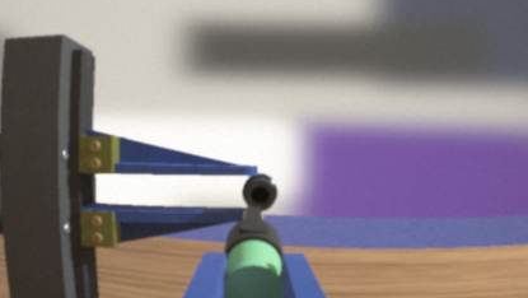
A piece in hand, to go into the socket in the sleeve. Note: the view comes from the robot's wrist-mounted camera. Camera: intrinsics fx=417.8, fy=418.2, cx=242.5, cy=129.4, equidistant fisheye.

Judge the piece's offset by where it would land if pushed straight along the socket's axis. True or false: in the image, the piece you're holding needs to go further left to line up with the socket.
False

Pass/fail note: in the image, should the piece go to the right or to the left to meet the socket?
To the right

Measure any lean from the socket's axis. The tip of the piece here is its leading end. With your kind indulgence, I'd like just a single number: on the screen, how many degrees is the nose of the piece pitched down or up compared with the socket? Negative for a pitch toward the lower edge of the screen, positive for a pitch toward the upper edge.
+2°

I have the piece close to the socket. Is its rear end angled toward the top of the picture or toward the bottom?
Bottom

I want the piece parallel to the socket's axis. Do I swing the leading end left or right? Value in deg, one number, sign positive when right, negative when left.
+1

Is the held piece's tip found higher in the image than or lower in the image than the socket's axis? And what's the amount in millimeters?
Lower, 4.1 mm

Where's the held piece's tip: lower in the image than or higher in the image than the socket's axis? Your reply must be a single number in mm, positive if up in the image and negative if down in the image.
-4.1
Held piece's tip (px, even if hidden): (253, 215)
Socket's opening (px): (259, 196)
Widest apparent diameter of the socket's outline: 19 px
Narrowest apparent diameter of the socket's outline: 19 px
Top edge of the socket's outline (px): (259, 186)
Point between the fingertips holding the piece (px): (253, 275)
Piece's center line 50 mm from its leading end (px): (253, 255)
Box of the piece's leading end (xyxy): [244, 207, 261, 223]

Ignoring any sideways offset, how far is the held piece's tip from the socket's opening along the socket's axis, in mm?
Hard to tell from nearly end-on: roughly 9 to 29 mm. A look from the side would help.
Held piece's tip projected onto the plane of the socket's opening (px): (253, 205)
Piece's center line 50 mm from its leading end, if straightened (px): (249, 250)
